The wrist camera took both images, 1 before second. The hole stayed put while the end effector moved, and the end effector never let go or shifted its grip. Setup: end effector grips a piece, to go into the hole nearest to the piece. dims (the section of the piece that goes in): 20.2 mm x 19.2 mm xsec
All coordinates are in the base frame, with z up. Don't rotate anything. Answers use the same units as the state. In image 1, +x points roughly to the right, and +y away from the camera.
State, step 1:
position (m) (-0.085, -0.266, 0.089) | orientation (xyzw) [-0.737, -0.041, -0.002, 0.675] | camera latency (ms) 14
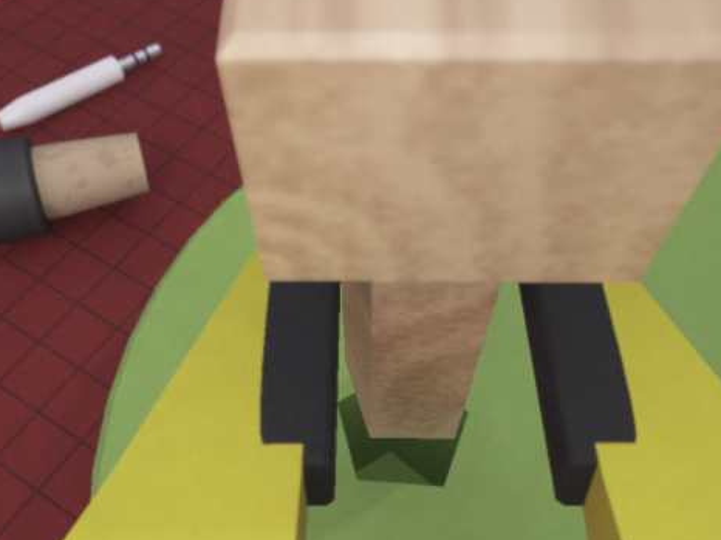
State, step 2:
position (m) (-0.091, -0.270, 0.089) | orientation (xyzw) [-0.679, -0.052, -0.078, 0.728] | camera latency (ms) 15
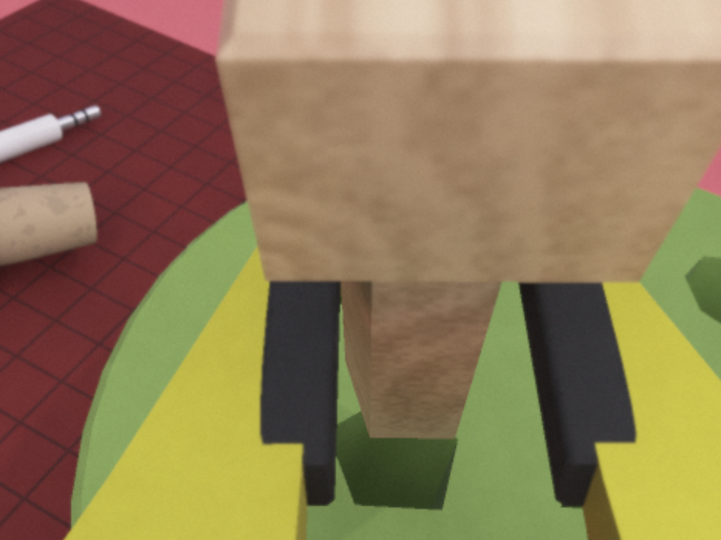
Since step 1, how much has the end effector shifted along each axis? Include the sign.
(-0.006, -0.004, 0.000)

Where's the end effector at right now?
(-0.091, -0.270, 0.089)

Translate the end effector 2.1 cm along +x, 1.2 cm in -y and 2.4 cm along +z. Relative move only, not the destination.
(0.021, -0.012, 0.024)
